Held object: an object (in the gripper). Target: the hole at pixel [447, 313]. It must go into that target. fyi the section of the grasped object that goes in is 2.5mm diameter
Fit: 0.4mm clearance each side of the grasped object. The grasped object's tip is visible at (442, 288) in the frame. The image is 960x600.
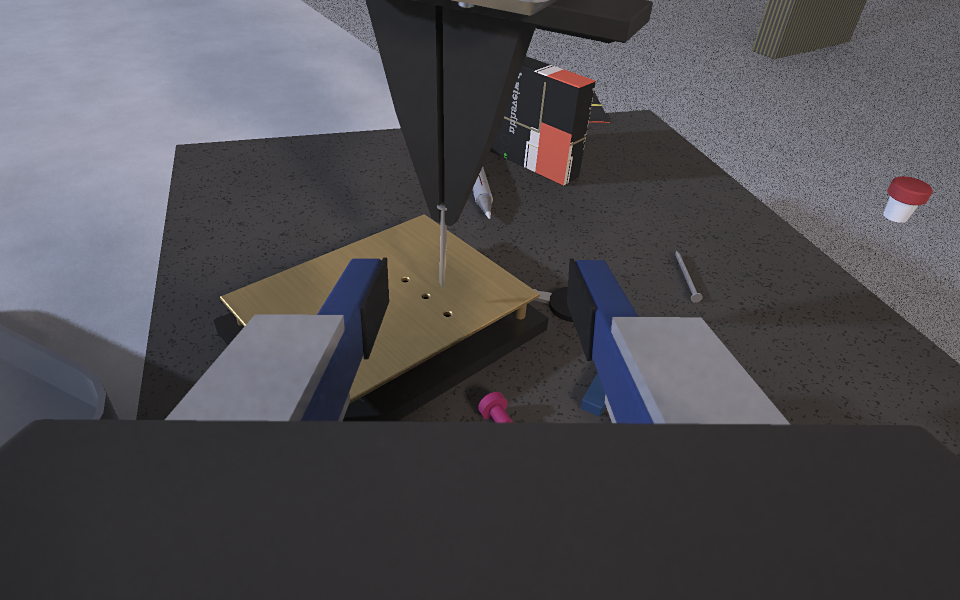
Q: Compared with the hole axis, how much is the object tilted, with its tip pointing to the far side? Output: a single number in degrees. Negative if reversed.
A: 0
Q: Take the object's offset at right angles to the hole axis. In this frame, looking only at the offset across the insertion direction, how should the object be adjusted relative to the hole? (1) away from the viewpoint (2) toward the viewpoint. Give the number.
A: 2
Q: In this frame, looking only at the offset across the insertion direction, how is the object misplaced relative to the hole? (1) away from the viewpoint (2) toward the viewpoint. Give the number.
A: 1
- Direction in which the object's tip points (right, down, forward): [-0.05, 0.77, 0.63]
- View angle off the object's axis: 51°
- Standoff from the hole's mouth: 8.9 mm
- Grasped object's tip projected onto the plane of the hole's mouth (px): (441, 304)
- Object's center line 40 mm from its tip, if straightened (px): (444, 207)
